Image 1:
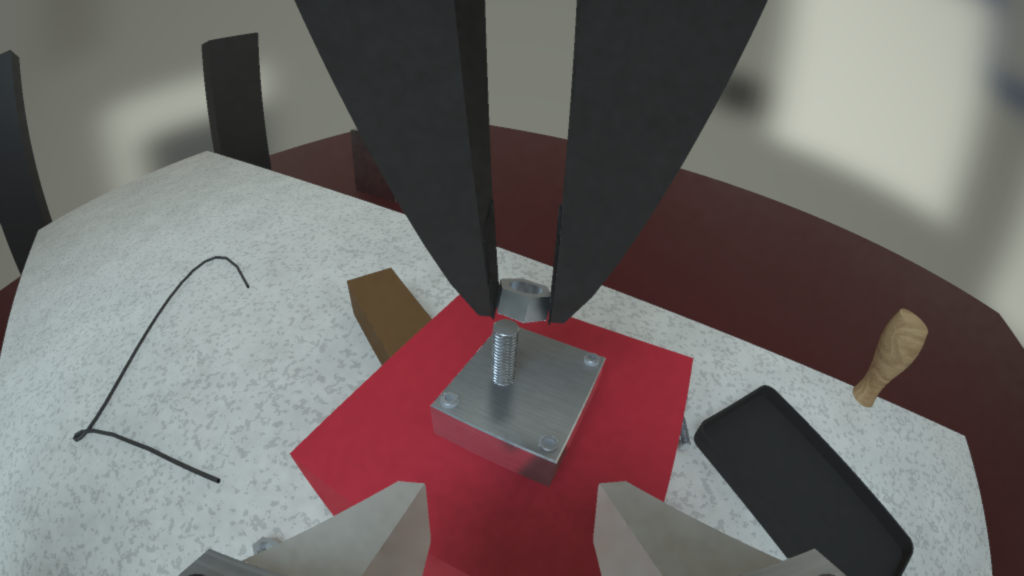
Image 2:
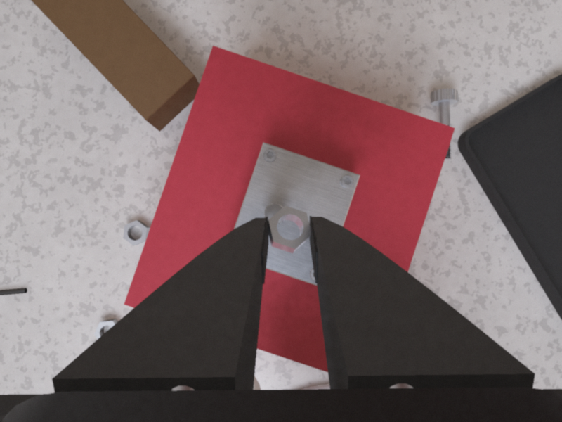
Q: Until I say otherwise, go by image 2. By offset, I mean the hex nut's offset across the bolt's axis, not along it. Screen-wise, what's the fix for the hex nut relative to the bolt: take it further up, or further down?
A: Take it further up on the screen.
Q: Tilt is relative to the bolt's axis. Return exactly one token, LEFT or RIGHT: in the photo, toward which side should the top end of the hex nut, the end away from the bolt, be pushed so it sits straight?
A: LEFT
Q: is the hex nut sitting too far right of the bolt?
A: yes
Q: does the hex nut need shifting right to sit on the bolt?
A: no
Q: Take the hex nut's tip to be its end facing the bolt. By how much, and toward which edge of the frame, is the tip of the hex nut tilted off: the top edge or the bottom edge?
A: 16° toward the bottom edge
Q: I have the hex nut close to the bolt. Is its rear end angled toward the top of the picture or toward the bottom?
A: Top
